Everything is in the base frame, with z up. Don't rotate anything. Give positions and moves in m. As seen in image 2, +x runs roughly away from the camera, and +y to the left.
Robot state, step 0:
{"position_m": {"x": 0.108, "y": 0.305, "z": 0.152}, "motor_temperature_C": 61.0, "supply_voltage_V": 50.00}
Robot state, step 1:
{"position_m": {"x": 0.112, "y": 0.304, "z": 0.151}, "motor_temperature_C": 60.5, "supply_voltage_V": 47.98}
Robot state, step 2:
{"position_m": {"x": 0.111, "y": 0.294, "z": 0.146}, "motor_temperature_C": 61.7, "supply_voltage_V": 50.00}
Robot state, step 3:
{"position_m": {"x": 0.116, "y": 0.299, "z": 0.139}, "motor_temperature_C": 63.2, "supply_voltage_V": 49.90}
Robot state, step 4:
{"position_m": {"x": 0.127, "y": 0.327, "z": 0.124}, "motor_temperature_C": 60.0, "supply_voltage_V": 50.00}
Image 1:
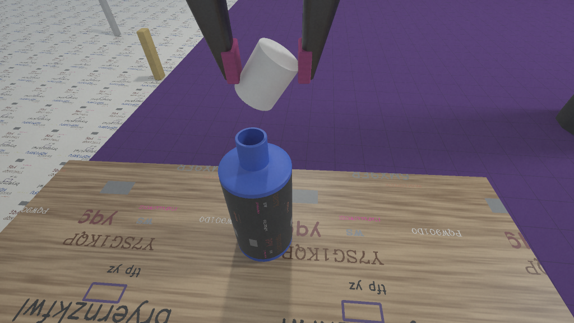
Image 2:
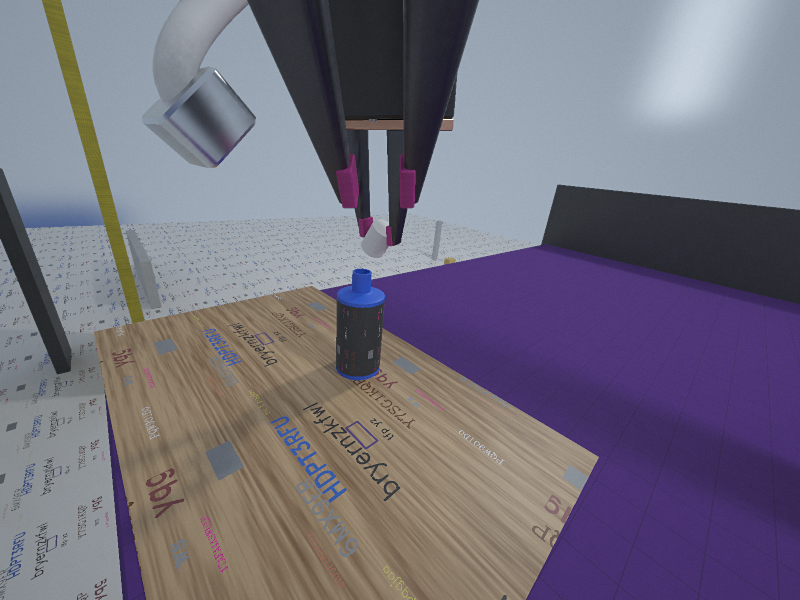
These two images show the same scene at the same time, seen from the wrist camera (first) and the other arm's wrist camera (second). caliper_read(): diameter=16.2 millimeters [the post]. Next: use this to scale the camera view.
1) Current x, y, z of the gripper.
{"x": 0.127, "y": 0.327, "z": 0.124}
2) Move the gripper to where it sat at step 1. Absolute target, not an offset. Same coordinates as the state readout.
{"x": 0.112, "y": 0.304, "z": 0.151}
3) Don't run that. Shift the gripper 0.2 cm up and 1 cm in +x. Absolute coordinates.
{"x": 0.137, "y": 0.327, "z": 0.126}
